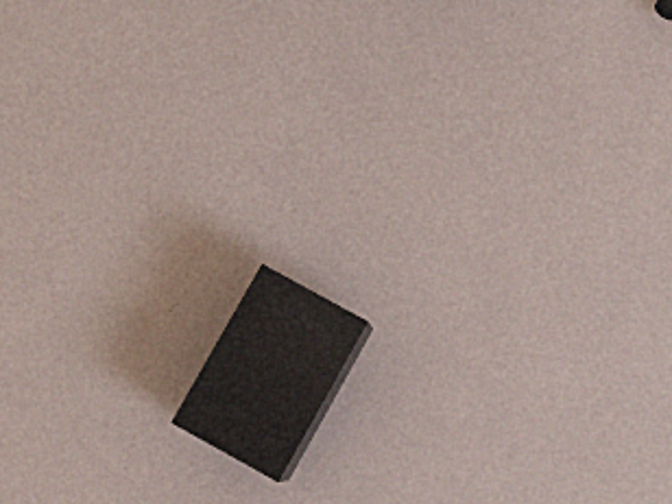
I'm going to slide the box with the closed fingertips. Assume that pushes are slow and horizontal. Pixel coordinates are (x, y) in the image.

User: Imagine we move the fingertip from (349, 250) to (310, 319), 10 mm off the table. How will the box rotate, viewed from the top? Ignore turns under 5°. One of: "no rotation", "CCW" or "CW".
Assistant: no rotation
